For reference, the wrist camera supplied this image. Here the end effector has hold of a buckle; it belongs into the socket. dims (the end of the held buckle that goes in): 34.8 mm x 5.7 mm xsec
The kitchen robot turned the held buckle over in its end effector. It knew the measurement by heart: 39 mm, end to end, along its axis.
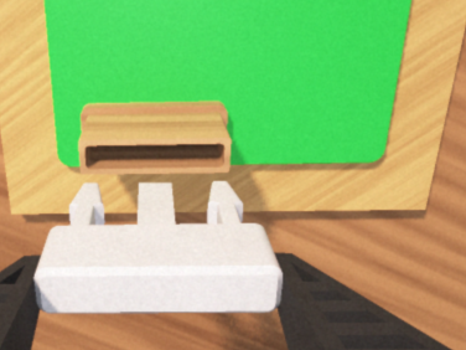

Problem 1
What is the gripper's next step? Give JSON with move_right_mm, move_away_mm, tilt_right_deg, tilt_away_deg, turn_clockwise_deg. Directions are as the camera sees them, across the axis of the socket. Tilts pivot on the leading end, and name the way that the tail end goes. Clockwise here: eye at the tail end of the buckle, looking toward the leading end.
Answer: {"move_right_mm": 0.0, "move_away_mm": -0.1, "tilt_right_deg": 0, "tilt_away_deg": 0, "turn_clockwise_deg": 0}
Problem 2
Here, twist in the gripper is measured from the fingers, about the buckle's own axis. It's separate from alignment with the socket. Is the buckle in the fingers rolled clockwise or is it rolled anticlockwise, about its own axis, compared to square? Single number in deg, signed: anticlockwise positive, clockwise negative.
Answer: 0
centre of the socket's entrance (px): (154, 156)
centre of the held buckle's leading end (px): (155, 194)
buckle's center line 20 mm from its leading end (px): (156, 237)
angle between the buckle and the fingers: 0°
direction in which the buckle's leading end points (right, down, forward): [0.03, -0.43, 0.90]
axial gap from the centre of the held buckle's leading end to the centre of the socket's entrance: 23.5 mm
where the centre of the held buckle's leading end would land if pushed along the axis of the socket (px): (154, 157)
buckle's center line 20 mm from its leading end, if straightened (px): (156, 237)
